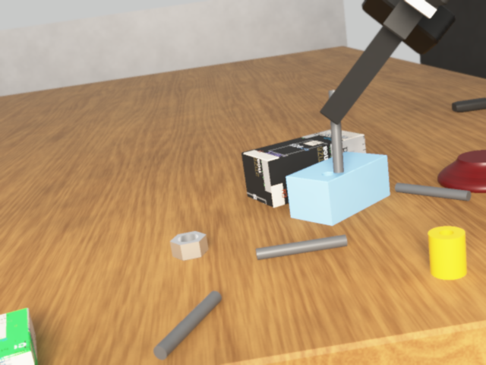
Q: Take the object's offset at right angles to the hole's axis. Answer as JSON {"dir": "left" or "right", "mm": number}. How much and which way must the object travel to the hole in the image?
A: {"dir": "left", "mm": 6.4}

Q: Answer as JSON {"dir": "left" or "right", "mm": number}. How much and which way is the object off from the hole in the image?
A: {"dir": "right", "mm": 6.4}

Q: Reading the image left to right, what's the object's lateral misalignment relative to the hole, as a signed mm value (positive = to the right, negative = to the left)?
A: +6.4 mm

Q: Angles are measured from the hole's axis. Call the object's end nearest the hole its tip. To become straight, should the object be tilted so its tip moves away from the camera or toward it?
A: It should be tilted so its tip moves away from the camera.

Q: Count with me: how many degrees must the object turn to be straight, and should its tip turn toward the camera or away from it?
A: 12 degrees, away from the camera.

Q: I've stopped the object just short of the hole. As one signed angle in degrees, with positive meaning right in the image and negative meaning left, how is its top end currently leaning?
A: 2°

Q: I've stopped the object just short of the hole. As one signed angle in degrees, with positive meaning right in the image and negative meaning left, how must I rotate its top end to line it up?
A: -2°
